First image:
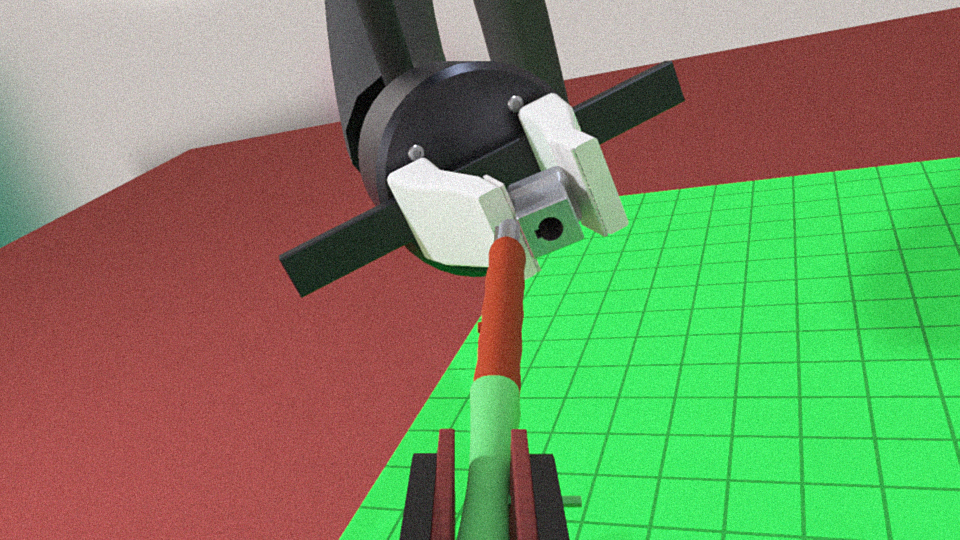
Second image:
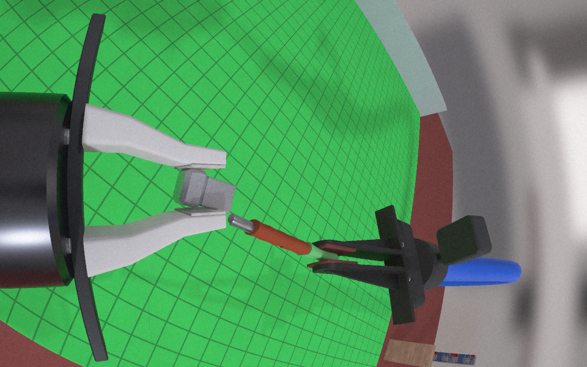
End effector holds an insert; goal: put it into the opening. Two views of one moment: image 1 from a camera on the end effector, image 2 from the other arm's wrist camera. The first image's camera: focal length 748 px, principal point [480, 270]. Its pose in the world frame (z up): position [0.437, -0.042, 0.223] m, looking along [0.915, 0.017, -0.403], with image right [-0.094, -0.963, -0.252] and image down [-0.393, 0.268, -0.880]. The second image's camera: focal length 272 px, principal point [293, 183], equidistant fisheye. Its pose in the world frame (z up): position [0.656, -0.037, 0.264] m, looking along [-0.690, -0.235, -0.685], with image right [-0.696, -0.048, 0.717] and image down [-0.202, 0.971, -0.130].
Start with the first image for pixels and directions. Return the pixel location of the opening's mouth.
[550, 228]

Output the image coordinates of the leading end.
[509, 227]

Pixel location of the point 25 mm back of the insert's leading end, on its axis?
[504, 290]

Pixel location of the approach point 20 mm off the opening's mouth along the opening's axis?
[559, 261]

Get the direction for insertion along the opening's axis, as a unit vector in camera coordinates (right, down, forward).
[0.00, -0.38, 0.93]

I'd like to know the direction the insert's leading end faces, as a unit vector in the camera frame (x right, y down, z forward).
[0.07, -0.54, 0.84]

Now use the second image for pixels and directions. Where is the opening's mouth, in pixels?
[227, 198]

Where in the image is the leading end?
[231, 218]

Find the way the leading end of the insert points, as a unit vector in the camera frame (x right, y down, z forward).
[-0.59, -0.40, -0.70]

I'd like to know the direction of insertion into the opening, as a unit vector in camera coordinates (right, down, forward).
[-0.72, -0.27, -0.64]

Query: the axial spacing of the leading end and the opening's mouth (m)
0.0016

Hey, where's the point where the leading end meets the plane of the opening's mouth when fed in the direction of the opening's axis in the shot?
[228, 217]

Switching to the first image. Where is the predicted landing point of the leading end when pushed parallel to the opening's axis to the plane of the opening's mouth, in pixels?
[509, 225]

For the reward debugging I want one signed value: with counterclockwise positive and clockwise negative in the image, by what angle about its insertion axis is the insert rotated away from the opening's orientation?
-19°

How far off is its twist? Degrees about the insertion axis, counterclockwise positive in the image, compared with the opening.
-19

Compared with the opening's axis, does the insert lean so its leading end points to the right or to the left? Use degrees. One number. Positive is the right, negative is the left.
6

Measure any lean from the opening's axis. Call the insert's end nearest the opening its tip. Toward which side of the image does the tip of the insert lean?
Right

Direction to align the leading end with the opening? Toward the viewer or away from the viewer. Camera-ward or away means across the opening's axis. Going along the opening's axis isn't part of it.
away

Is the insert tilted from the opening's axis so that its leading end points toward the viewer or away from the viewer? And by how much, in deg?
9° toward

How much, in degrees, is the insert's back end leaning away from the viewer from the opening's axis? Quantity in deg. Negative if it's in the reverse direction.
9

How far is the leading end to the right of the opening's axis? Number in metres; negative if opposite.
-0.0089

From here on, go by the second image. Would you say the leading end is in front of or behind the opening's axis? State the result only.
in front
